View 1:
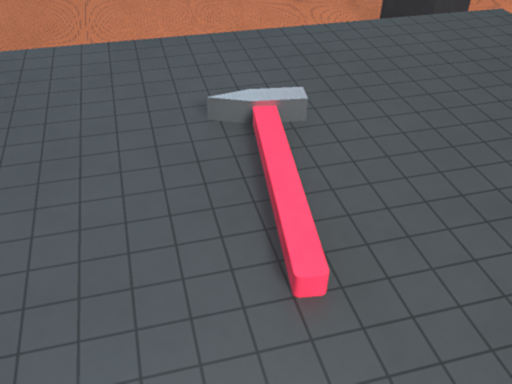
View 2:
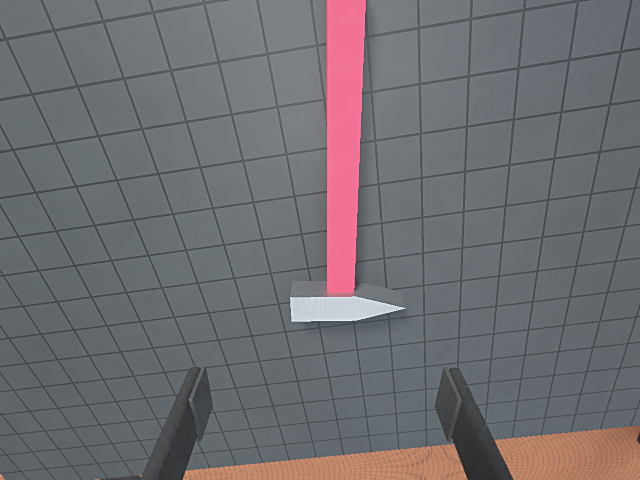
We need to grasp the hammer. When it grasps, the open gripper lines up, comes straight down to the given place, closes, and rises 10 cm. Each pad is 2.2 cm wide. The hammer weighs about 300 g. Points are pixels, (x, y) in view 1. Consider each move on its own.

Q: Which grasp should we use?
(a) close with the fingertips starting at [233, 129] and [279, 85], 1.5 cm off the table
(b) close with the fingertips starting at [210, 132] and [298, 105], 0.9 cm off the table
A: (a)

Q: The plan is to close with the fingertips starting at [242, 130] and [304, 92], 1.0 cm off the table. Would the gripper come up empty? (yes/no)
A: no

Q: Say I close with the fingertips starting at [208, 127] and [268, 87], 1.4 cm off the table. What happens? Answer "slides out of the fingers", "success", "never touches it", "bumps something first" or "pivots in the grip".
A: success
